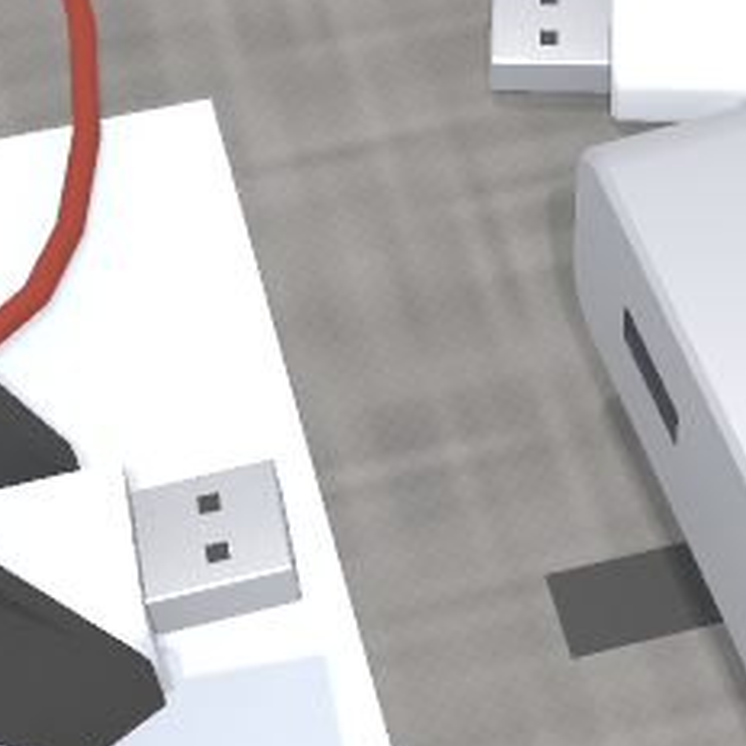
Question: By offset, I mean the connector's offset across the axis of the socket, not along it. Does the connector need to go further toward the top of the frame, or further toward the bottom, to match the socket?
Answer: Further toward the top
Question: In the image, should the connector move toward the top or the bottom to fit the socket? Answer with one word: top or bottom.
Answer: top
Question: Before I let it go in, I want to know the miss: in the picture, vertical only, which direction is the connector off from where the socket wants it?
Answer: Down
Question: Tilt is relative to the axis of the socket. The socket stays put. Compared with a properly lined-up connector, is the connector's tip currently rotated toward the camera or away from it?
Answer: The tip is rotated 10° toward the camera.
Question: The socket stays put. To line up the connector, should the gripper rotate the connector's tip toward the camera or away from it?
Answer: Rotate the tip 10° away from the camera.
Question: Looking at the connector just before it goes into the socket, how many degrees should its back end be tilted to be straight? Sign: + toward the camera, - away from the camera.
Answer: +10°
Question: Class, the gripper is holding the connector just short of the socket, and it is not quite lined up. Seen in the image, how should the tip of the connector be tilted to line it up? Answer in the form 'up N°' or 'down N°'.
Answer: up 3°
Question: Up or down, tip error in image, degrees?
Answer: Down 3°
